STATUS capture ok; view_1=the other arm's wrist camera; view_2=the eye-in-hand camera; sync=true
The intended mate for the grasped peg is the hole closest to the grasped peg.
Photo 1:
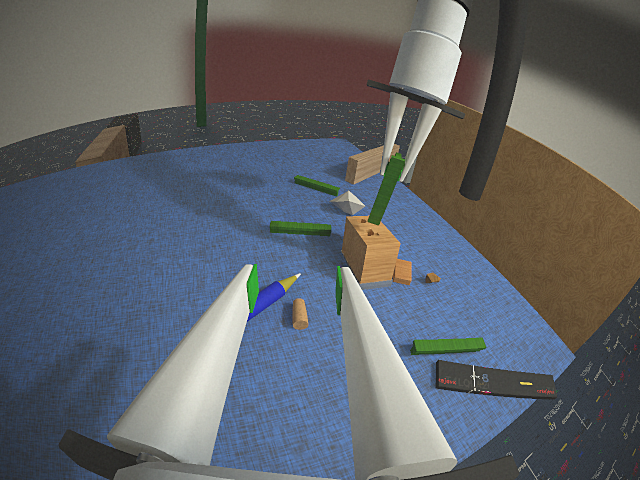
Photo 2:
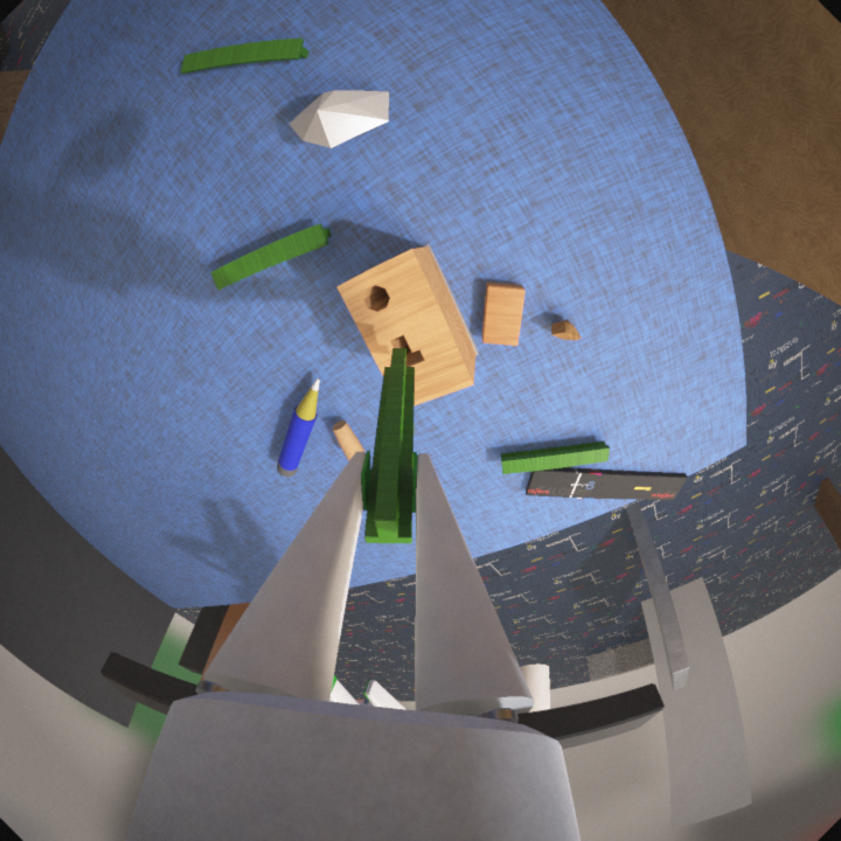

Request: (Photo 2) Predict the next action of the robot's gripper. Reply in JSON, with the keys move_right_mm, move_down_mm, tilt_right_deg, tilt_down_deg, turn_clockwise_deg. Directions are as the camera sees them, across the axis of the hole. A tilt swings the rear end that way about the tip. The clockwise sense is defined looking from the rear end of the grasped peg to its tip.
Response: {"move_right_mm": -1.5, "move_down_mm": 0.8, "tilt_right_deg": -9, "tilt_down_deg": -14, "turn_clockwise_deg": -26}
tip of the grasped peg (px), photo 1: (373, 220)
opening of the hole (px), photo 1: (370, 232)
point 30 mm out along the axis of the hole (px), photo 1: (374, 208)
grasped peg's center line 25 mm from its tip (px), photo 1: (380, 203)
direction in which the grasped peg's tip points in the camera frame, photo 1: [-0.18, 0.69, 0.70]
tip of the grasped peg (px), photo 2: (399, 360)
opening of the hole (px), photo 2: (403, 352)
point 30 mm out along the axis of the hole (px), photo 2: (388, 374)
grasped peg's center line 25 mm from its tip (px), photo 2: (396, 395)
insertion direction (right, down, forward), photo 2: [0.16, -0.48, 0.86]
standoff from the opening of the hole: 15.2 mm
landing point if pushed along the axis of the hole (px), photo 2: (406, 350)
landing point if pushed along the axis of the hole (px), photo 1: (371, 232)
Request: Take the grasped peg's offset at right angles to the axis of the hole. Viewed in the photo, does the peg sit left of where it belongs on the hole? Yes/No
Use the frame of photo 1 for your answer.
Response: No
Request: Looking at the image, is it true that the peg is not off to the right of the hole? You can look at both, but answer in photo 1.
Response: No
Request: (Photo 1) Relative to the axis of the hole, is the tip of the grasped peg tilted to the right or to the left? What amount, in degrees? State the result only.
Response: 10° left
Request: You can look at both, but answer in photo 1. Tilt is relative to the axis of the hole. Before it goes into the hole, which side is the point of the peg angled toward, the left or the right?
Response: It's angled toward the left.
